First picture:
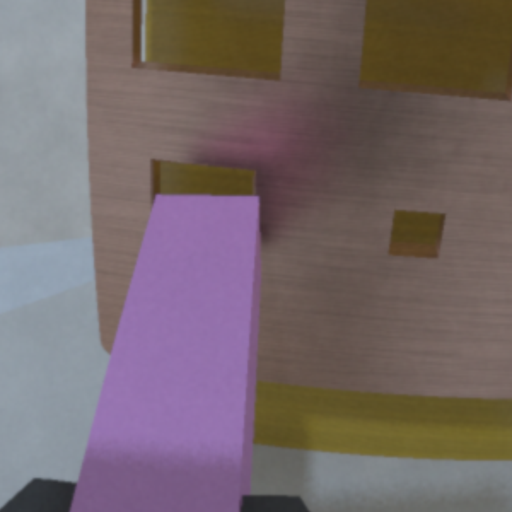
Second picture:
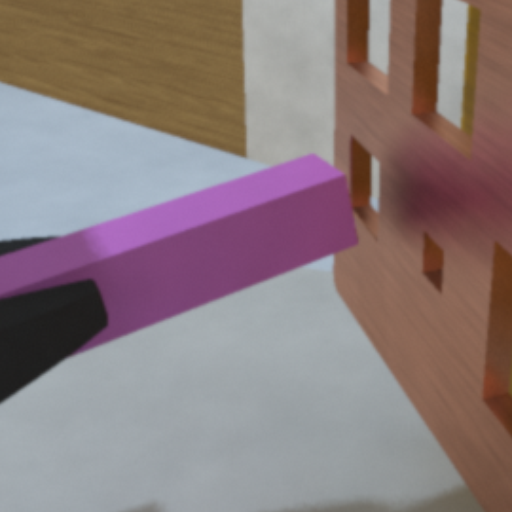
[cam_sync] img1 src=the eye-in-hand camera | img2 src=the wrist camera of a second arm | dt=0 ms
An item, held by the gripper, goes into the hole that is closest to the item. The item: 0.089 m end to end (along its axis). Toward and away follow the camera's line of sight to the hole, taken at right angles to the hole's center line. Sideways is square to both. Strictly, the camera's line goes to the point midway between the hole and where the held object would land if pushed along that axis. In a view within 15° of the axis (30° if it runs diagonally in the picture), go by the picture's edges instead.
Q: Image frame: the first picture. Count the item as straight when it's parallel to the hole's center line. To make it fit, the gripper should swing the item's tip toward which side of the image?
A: Right

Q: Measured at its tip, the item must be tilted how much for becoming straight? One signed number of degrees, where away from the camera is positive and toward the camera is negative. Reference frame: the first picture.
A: +7°

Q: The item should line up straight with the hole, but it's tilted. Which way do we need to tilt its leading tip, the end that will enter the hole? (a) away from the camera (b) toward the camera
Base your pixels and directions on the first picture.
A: a

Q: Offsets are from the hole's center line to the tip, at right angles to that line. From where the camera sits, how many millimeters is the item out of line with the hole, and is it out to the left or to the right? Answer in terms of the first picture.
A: 3.7 mm, to the right

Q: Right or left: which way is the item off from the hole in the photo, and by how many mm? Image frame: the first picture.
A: Right, 3.7 mm

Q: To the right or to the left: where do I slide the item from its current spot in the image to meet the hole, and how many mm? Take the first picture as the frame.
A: To the left, 3.7 mm

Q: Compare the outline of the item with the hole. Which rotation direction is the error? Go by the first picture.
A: Counterclockwise

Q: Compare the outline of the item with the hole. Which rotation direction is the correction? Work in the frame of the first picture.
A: Clockwise

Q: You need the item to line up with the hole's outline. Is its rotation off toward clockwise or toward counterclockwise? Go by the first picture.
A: It's off toward counterclockwise.
